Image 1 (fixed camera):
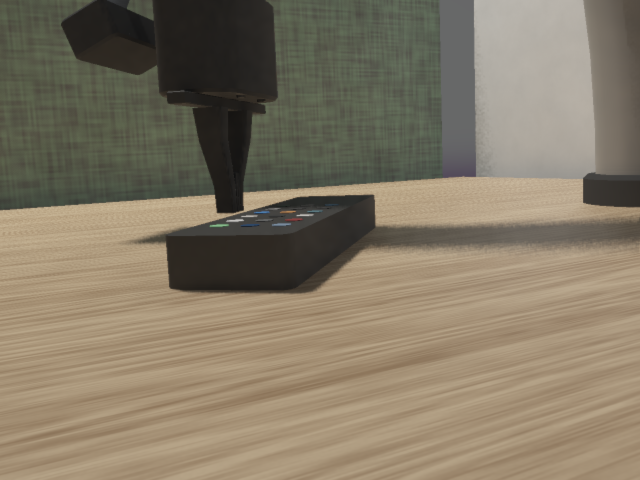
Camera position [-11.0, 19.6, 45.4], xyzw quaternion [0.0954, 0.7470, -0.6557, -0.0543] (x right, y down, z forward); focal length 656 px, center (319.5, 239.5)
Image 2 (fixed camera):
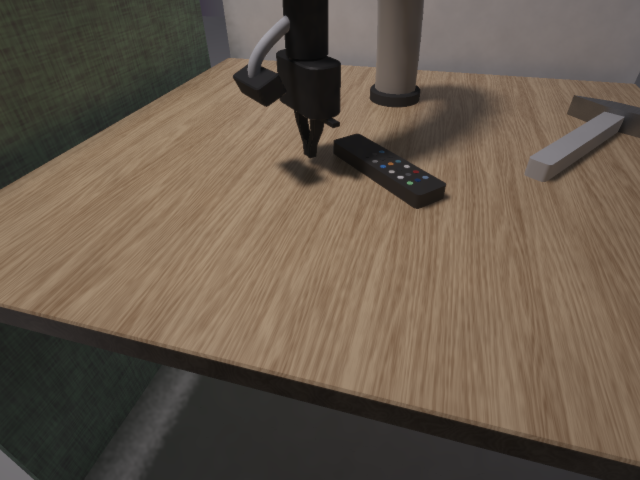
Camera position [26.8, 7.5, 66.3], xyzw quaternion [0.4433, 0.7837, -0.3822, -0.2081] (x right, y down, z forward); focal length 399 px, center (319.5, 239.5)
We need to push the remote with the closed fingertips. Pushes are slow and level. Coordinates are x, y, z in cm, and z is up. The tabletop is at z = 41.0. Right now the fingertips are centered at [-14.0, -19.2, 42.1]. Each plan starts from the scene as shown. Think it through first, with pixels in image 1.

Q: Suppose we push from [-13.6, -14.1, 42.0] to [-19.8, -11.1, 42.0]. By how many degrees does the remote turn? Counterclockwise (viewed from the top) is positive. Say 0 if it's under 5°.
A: Center of mass: [296, 229]
Path: [231, 221] to [363, 218]
Looking along the push, its line passes 3.0 cm left of the center of mass.
Pushing on the left turns it clockwise.
Answer: -32

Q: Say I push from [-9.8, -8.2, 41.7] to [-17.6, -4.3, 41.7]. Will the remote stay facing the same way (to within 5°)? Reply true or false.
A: Center of mass: [296, 229]
Path: [151, 247] to [358, 246]
Looking along the push, its line passes 4.0 cm right of the center of mass.
Pushing on the right turns it counterclockwise.
Answer: false

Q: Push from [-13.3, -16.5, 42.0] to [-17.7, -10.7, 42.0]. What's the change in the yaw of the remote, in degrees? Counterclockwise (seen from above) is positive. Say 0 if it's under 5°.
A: Center of mass: [296, 229]
Path: [221, 218] to [324, 223]
Looking along the push, its line passes 1.9 cm left of the center of mass.
Pushing on the left turns it clockwise.
Answer: -18

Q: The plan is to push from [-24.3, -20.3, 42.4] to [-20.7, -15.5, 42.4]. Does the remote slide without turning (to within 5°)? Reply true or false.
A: Center of mass: [296, 229]
Path: [391, 195] to [356, 203]
The line of the push goes through the center of mass.
That leaves almost no lever to turn it.
Answer: true

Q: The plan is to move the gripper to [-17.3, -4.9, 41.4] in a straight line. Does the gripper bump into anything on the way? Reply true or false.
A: Path of the gripper's tip: [230, 212] to [345, 253]
Height above the table: 1.1 cm to 0.4 cm
After 5.5 cm, a finger hits the remote at [268, 205].
Answer: true

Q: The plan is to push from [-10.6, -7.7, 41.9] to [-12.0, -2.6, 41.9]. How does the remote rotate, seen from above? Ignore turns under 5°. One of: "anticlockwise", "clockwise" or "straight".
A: Center of mass: [296, 229]
Path: [169, 244] to [210, 261]
Looking along the push, its line passes 5.9 cm right of the center of mass.
Pushing on the right turns it counterclockwise.
Answer: anticlockwise
